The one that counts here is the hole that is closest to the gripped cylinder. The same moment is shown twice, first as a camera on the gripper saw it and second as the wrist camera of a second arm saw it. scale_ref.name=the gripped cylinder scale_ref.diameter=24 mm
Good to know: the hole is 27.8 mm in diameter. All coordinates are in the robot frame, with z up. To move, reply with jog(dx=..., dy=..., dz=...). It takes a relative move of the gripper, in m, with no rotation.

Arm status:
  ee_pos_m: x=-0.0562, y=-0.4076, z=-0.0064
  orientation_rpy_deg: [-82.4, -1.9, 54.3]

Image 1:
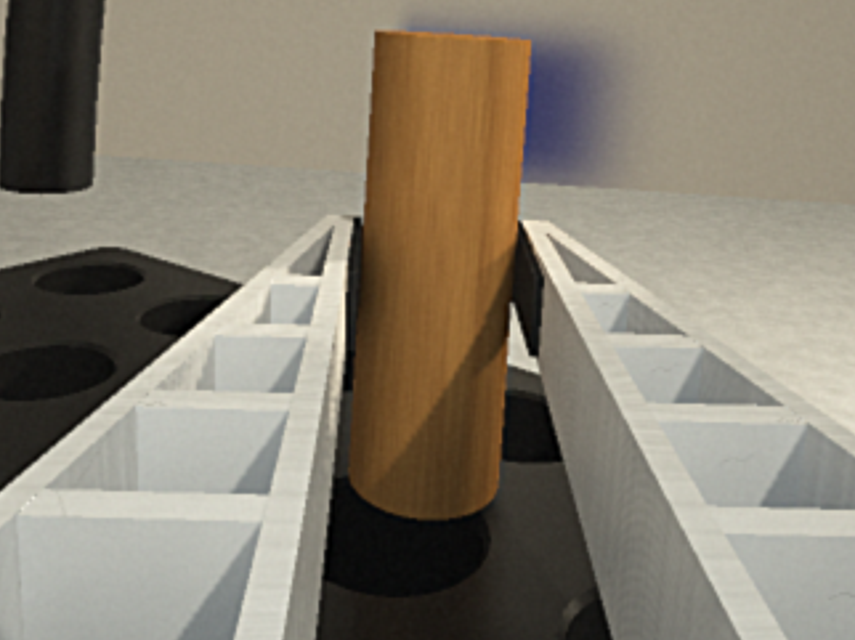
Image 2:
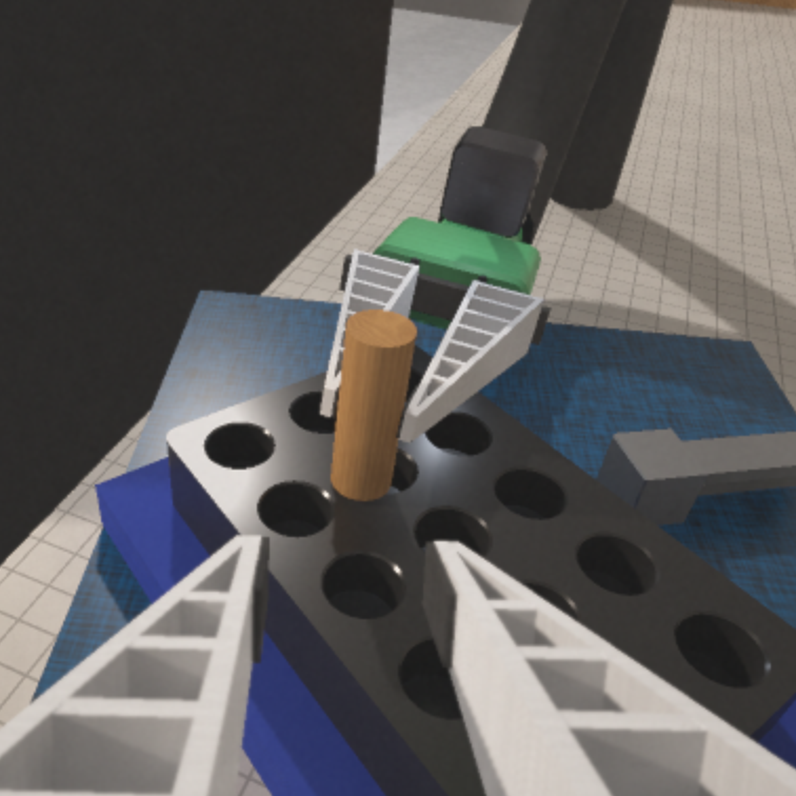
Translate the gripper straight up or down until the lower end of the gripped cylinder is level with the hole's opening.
jog(dx=0.0000, dy=0.0000, dz=-0.0019)
